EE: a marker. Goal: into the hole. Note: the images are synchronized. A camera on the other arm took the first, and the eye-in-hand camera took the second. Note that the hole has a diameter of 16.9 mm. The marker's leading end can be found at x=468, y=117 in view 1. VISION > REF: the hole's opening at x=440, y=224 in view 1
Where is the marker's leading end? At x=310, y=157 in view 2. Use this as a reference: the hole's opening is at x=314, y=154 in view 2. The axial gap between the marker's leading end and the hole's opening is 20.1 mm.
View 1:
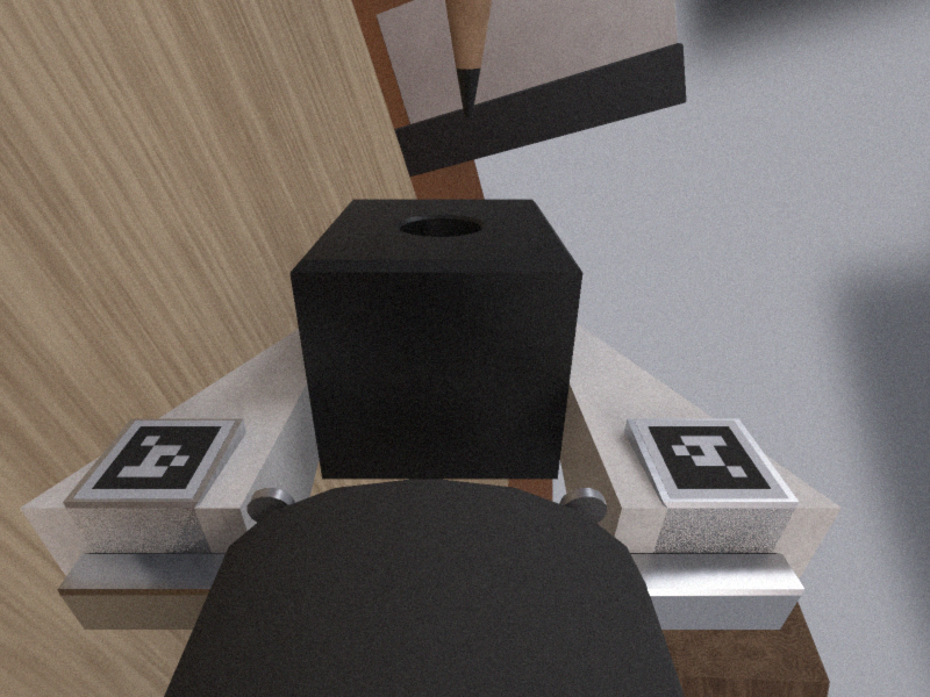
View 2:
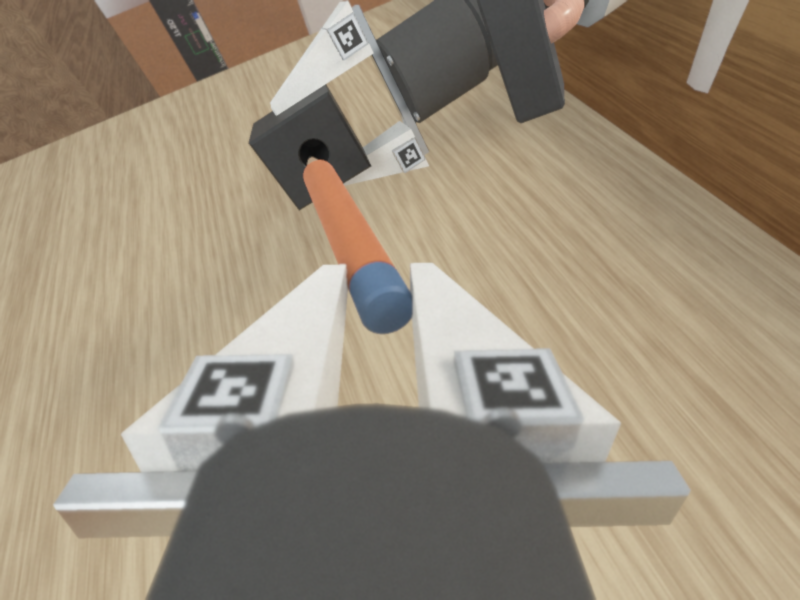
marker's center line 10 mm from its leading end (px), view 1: x=468, y=55
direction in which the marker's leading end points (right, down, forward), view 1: [0.01, 0.83, 0.55]
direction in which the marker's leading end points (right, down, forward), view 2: [-0.28, -0.52, 0.80]
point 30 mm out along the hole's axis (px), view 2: x=317, y=172
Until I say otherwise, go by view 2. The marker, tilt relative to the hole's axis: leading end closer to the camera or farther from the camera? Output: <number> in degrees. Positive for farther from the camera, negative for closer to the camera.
+2
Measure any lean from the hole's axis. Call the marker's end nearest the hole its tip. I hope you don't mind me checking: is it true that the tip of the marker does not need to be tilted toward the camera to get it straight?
No
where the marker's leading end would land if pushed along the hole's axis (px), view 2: x=308, y=146
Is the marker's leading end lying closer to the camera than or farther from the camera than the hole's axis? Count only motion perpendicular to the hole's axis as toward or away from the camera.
closer
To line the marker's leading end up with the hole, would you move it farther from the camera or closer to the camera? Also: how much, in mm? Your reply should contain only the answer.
farther, 5 mm
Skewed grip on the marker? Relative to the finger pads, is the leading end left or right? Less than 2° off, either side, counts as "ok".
left
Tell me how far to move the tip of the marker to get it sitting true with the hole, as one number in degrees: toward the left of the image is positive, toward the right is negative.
-6°
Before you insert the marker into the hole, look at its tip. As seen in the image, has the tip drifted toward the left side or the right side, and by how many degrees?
The left side, 6 degrees
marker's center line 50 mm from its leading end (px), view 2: x=325, y=188
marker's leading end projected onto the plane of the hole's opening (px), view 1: x=467, y=224
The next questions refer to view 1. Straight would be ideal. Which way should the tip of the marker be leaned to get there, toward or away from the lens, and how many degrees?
Toward the lens, 6°
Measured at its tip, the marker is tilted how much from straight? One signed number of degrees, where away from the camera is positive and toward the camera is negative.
+6°
